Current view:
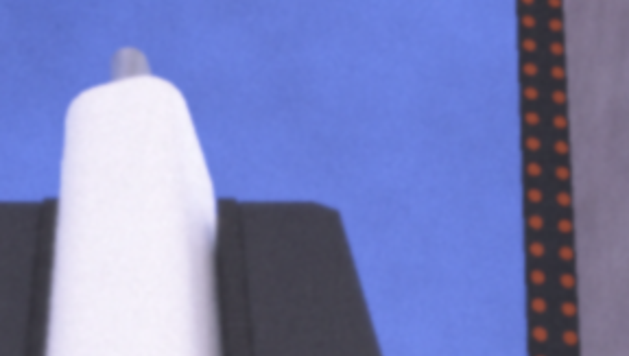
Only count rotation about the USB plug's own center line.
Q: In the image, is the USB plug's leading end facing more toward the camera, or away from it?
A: Away
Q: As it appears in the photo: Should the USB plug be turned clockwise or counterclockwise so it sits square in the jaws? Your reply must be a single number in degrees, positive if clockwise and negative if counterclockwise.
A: +17
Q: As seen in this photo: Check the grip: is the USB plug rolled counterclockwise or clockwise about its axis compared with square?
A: Counterclockwise
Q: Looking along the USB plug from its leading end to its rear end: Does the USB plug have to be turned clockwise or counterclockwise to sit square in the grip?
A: Counterclockwise
